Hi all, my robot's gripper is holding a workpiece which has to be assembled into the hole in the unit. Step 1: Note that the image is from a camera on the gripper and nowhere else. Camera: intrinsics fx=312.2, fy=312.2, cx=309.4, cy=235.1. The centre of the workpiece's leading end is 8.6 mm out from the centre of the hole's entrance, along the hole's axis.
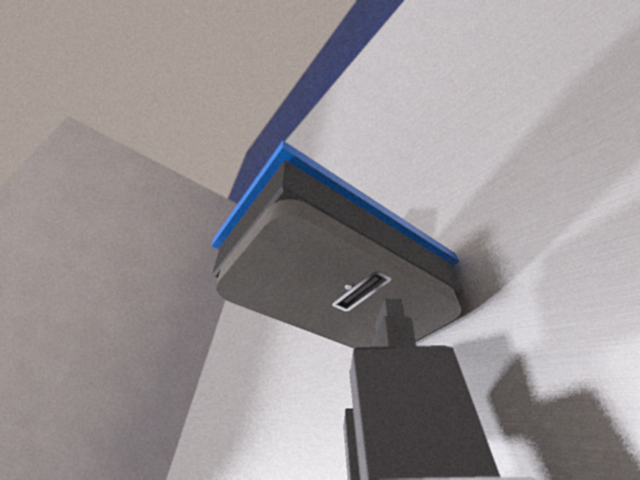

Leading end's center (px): [387, 311]
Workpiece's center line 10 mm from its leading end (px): [391, 342]
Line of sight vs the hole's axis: 53.5°
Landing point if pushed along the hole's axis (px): [382, 290]

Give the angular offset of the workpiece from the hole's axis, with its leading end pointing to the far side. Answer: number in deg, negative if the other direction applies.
-10.4

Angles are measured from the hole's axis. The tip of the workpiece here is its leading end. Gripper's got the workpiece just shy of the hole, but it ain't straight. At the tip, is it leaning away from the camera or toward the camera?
Toward

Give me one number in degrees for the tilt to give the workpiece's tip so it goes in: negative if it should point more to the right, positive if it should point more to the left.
+5.4°

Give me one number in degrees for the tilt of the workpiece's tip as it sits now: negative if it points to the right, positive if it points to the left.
-5.4°

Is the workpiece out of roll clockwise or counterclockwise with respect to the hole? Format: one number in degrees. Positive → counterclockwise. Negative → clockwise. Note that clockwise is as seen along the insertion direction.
37.8

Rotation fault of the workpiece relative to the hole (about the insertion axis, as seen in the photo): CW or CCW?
CCW
